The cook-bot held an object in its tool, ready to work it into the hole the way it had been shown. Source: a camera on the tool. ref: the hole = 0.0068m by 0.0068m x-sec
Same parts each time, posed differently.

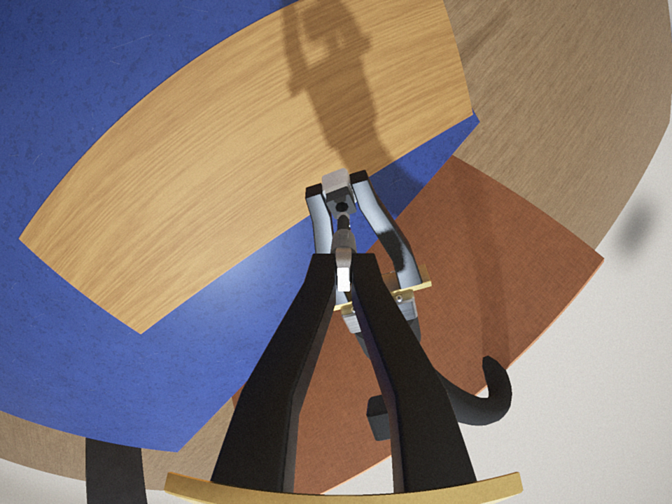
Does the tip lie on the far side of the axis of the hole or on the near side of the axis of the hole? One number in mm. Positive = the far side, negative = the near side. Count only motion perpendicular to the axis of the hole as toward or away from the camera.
-0.2

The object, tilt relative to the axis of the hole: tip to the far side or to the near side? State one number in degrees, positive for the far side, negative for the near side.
10

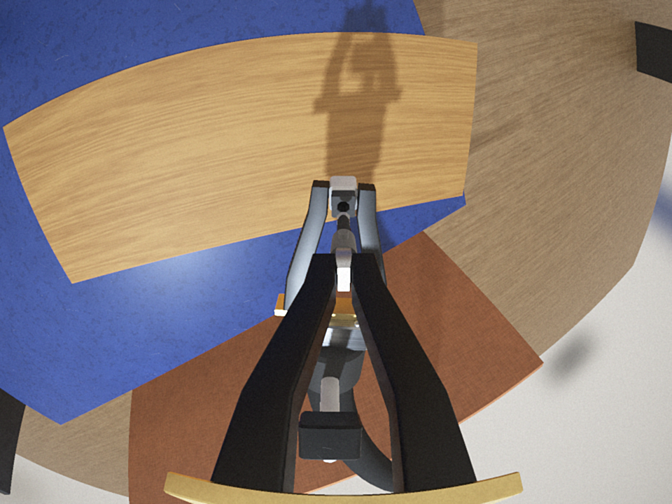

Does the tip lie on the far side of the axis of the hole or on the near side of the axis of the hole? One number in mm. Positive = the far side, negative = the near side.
0.0

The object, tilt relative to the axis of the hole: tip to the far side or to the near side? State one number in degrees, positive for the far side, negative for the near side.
0

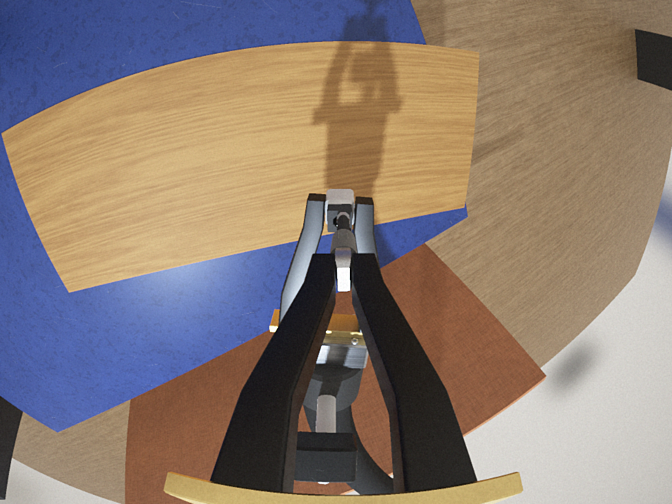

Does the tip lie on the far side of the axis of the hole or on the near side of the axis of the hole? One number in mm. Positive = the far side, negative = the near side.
-3.3

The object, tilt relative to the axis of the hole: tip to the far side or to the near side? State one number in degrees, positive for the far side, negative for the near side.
-2

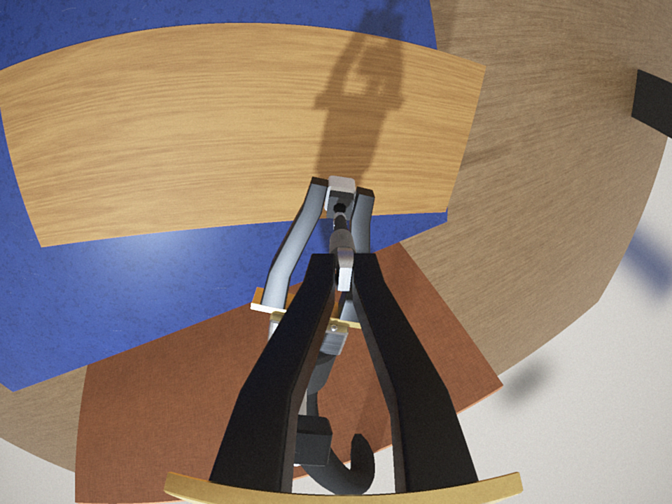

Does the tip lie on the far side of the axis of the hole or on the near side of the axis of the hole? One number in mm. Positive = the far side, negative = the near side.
1.3

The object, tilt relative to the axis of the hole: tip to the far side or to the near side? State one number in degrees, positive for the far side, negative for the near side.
0

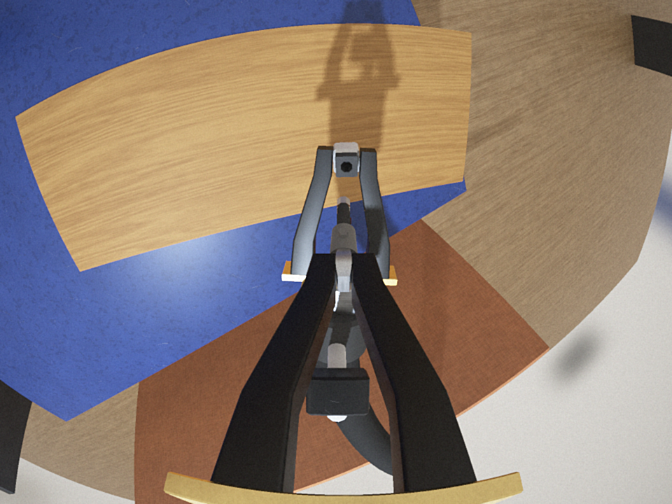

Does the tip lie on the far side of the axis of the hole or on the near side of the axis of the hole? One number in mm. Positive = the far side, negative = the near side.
4.9

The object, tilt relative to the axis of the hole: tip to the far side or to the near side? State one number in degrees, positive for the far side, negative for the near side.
-16

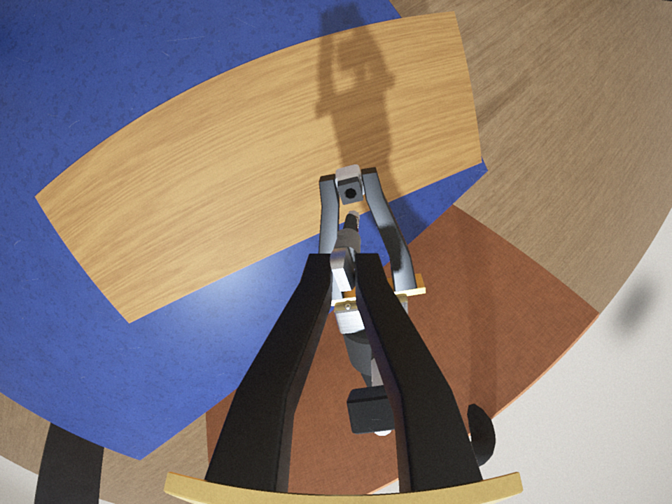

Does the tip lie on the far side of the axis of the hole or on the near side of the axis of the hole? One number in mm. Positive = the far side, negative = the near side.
-1.2

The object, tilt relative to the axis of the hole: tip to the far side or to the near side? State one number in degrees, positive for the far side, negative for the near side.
-1

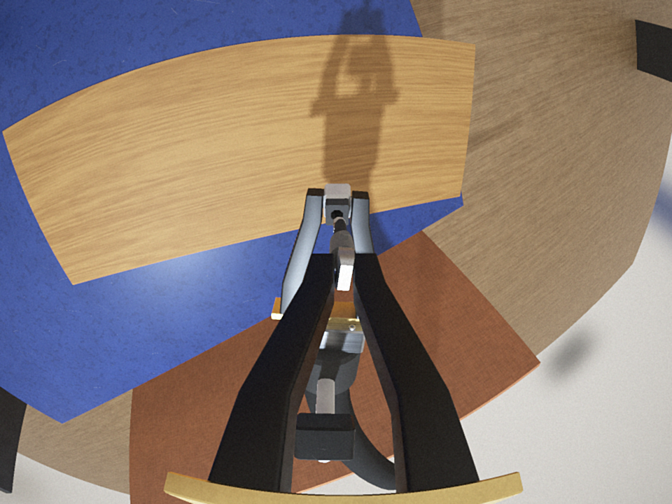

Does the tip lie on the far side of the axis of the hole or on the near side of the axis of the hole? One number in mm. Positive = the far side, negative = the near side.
-2.7

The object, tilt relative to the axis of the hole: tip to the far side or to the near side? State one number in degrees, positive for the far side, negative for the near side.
5

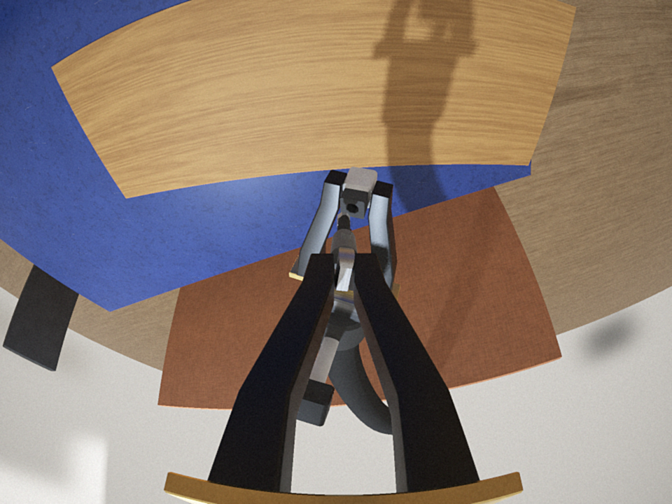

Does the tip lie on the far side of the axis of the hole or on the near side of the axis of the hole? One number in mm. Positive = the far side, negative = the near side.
1.0

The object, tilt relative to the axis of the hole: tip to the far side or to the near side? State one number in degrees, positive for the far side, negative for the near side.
22
